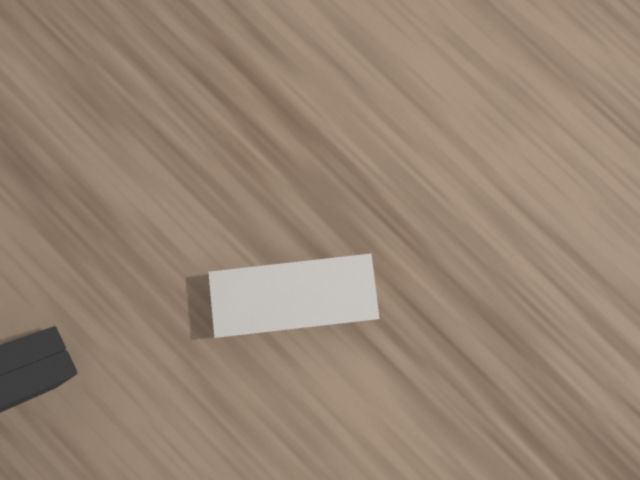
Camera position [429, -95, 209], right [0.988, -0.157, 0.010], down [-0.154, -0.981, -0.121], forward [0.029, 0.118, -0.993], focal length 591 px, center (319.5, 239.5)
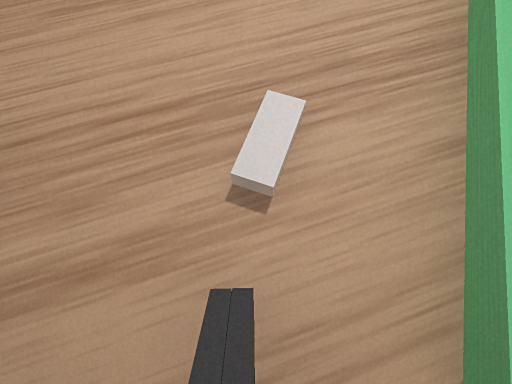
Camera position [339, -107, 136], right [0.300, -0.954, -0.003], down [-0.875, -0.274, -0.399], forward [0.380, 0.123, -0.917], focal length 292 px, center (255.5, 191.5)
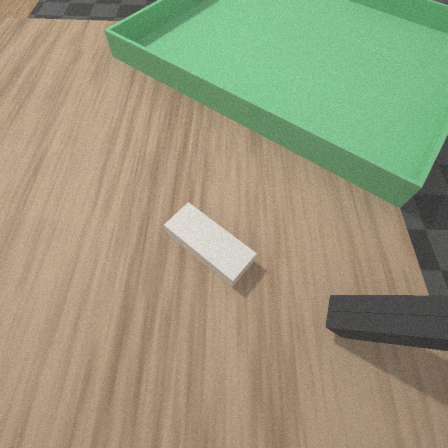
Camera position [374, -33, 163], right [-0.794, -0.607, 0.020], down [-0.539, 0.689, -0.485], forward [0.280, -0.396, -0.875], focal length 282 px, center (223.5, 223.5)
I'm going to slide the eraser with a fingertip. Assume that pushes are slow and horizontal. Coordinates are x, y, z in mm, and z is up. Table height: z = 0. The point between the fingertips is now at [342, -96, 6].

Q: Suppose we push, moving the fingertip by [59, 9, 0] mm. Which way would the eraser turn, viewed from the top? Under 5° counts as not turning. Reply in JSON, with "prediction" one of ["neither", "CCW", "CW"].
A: {"prediction": "neither"}
